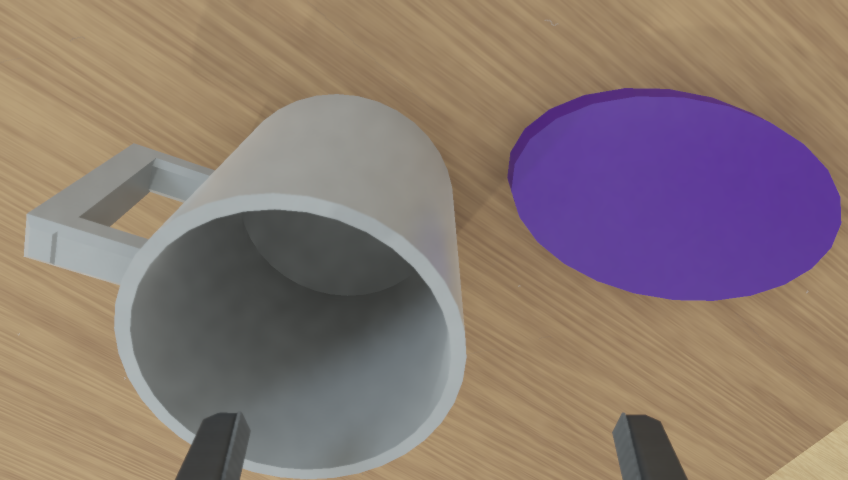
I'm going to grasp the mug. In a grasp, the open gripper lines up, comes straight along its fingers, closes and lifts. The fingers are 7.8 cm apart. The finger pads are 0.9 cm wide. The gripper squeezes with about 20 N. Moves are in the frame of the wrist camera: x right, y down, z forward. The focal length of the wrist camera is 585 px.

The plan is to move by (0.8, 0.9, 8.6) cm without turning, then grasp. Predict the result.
The fingers miss it, and close on air.
